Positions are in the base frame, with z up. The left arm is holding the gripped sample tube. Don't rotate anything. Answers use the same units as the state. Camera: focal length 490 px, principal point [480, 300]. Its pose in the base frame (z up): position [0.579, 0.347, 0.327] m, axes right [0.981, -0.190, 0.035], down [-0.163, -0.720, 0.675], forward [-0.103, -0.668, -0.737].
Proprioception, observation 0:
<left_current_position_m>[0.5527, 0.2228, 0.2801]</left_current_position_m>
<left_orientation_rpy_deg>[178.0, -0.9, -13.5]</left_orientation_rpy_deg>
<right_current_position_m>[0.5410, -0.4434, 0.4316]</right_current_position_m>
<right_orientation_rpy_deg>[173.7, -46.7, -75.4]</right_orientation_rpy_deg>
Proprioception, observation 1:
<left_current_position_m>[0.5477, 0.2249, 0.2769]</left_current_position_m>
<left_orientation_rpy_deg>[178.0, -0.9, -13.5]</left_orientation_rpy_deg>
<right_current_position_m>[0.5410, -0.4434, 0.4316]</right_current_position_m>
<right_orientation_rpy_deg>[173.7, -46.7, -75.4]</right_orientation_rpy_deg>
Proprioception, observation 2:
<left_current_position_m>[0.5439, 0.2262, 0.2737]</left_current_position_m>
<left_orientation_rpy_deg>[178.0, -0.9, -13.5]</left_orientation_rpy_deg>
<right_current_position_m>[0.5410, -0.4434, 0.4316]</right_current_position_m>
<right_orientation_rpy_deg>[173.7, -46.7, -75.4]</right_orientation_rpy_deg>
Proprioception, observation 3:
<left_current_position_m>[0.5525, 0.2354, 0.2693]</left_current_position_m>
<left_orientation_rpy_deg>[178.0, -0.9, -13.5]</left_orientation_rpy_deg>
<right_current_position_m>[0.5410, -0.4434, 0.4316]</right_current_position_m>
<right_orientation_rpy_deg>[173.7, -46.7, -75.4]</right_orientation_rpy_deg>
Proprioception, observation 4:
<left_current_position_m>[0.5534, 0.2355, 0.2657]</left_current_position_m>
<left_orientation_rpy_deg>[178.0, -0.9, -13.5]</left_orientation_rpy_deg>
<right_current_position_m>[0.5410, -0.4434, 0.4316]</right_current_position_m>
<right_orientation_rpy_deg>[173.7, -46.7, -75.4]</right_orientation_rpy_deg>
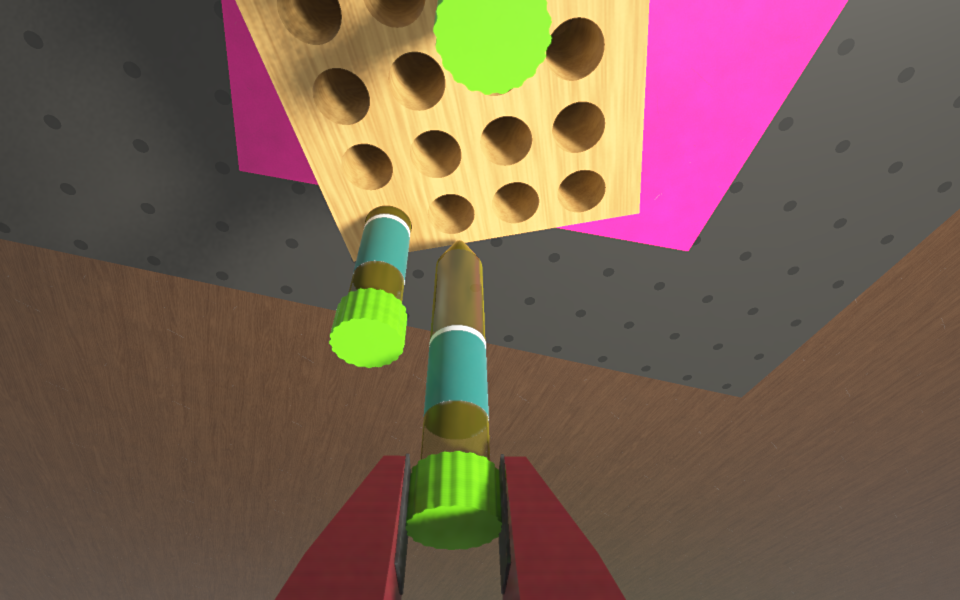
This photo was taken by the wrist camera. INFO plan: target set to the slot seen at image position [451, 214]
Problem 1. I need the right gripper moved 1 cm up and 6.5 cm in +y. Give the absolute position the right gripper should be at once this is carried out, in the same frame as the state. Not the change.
[0.5410, -0.3784, 0.4416]
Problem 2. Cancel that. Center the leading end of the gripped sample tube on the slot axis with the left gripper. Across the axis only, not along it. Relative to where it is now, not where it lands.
[-0.0005, 0.0127, 0.0000]
